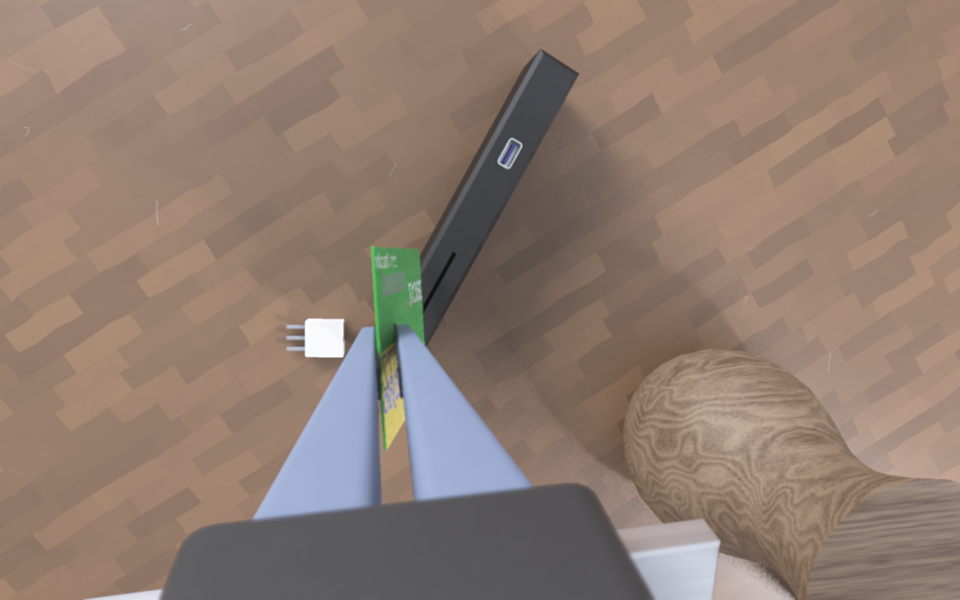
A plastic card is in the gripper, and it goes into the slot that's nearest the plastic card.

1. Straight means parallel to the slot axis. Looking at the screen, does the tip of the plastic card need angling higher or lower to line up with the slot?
Higher

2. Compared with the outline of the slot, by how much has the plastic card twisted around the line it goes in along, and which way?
Anticlockwise, 32°.

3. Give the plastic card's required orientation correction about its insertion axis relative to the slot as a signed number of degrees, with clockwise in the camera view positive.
32°

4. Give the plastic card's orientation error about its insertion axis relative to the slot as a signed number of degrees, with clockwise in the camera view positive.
-32°

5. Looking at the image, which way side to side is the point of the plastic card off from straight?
Right

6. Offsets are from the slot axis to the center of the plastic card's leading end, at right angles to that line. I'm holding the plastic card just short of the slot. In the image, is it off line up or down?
down

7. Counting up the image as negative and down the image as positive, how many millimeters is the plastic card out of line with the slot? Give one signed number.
+1 mm
